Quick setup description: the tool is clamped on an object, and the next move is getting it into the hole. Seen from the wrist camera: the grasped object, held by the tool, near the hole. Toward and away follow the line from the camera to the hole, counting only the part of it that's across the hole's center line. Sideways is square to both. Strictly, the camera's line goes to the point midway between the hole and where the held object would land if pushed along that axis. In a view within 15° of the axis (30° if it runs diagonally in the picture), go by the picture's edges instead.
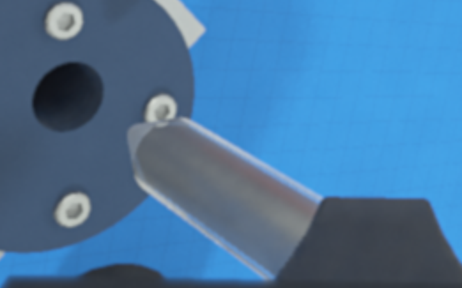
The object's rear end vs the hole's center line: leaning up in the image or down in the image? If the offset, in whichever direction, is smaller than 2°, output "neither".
neither

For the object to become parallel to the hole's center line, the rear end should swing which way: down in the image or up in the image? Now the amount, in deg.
Down, 1.5°

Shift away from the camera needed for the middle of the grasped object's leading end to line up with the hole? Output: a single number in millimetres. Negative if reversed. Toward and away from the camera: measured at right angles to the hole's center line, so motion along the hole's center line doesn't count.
-3

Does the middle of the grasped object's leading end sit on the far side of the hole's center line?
Yes
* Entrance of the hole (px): [68, 97]
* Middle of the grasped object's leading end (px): [135, 133]
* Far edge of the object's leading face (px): [142, 138]
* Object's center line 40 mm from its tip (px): [283, 230]
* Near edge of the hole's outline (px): [42, 77]
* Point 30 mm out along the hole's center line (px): [152, 159]
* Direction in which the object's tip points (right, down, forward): [-0.67, -0.21, 0.71]
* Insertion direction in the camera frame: [-0.66, -0.24, 0.71]
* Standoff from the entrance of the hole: 18 mm
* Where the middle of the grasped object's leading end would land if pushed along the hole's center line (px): [86, 97]
